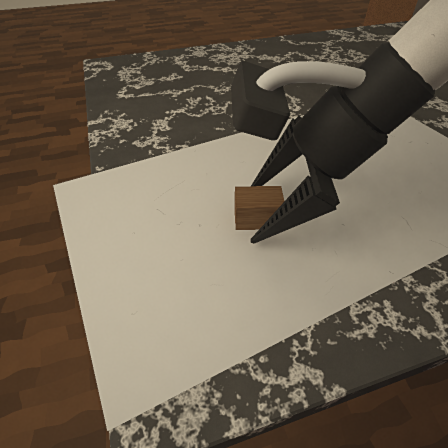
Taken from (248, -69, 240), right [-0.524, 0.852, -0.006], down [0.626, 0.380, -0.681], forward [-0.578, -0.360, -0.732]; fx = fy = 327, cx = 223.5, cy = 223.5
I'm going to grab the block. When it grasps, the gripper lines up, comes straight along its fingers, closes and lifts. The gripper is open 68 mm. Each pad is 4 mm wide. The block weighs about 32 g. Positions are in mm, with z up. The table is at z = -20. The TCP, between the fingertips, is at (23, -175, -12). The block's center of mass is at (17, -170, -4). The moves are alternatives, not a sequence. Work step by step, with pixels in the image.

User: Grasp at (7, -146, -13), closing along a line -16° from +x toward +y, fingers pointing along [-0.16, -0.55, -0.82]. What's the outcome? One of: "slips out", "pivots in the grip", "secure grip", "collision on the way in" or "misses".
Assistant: Open fingertips: (260, 233) and (301, 202)
Their height above the table: 7 mm
Way in: clear.
The fingers overlap it by 17 mm from their tips.
They meet a corner or a slope.
That's too steep for friction to hold.
Answer: slips out

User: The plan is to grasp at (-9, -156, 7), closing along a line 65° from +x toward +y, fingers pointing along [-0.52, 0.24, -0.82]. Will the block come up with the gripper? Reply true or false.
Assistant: Open fingertips: (262, 174) and (303, 209)
Their height above the table: 27 mm
Way in: clear.
The fingers overlap it by 8 mm from their tips.
They meet a corner or a slope.
That's too steep for friction to hold.
Answer: false
